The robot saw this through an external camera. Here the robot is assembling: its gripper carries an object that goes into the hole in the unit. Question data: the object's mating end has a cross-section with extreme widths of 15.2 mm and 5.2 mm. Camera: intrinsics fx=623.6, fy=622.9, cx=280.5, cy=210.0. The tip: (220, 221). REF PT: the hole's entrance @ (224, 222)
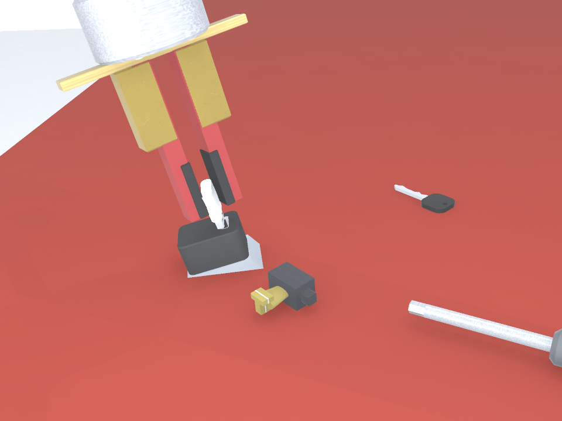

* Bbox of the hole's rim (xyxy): [220, 216, 228, 229]
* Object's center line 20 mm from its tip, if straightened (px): (211, 198)
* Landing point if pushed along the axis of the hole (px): (221, 224)

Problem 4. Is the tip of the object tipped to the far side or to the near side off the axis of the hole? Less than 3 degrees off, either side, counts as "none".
Far side

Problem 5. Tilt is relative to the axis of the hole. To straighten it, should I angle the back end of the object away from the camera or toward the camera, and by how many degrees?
Away from the camera, 11 degrees

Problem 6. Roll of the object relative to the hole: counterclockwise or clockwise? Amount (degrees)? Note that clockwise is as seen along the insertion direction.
3 degrees clockwise

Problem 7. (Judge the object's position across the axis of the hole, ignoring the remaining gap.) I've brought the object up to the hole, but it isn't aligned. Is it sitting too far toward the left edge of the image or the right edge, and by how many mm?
The left edge, 2.1 mm

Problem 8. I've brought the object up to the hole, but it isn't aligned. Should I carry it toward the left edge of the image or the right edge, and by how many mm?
The right edge, 2.1 mm

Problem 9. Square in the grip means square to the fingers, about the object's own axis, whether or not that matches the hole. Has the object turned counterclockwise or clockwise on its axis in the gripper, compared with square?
Clockwise
